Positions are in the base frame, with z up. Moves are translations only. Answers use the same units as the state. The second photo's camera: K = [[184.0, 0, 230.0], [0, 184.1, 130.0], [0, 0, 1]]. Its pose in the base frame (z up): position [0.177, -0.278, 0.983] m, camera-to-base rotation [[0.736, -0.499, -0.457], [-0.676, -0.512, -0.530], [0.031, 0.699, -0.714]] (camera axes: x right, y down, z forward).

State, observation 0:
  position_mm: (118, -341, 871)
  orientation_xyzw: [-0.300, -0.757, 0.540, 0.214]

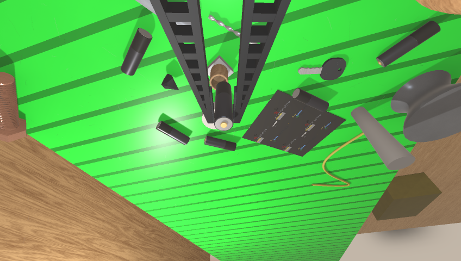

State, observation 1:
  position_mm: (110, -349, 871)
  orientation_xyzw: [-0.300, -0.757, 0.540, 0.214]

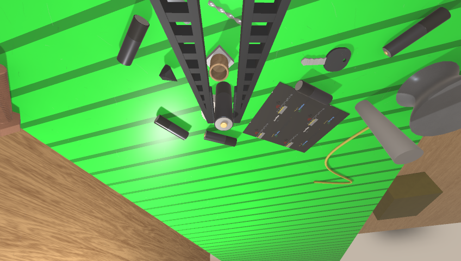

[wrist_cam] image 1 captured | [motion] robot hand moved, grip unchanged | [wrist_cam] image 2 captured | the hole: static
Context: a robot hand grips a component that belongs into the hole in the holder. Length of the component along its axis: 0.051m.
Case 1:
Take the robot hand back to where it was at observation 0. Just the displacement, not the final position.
(8, 8, 0)

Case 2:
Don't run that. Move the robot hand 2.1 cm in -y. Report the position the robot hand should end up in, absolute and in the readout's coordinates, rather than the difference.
(110, -370, 871)
